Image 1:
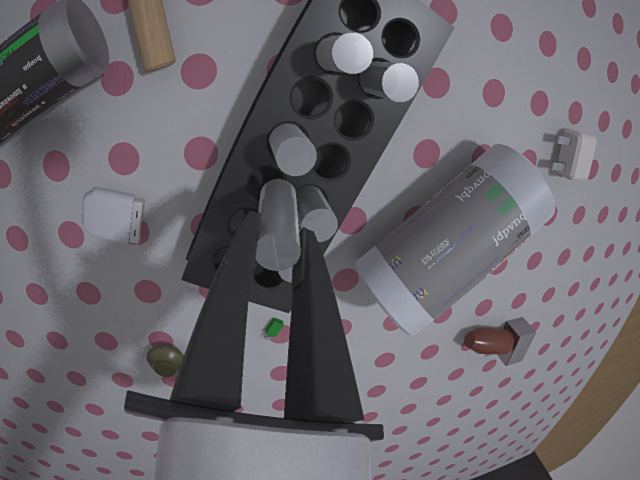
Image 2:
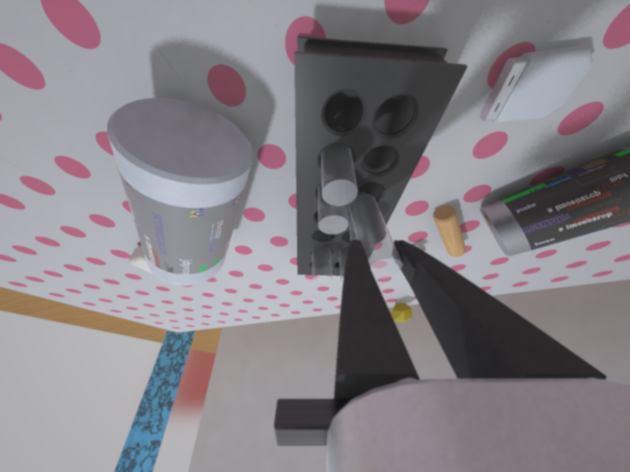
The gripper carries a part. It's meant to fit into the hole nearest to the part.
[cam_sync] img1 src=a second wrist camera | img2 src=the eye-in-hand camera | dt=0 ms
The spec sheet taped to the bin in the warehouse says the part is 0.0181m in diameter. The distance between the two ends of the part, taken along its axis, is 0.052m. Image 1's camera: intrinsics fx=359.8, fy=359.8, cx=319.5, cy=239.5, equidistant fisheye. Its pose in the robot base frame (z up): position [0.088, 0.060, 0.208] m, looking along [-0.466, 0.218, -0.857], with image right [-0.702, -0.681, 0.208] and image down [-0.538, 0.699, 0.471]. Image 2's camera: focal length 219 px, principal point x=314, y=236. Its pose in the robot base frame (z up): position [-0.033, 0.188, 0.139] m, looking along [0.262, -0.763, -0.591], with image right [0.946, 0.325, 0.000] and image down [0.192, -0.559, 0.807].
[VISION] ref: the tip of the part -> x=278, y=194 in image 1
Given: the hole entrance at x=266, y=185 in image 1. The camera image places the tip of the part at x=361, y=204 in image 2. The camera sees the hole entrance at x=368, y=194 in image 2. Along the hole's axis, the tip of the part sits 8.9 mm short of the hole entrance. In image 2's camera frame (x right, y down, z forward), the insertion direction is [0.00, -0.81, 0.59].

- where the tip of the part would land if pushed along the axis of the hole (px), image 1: x=276, y=188
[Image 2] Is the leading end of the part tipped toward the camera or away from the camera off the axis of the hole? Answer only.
away
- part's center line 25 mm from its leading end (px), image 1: x=277, y=218
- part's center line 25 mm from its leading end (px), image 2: x=371, y=230
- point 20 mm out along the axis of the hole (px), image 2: x=372, y=216
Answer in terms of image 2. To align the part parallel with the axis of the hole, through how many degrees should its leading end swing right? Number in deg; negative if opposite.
+6
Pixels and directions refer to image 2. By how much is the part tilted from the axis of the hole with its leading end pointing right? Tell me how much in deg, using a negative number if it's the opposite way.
-6
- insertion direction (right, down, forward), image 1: [-0.21, -0.47, 0.86]
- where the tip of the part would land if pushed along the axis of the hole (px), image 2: x=360, y=194
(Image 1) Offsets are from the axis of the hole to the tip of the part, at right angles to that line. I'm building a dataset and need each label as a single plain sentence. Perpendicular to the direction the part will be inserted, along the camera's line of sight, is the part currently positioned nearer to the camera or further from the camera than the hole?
It is positioned further from the camera.
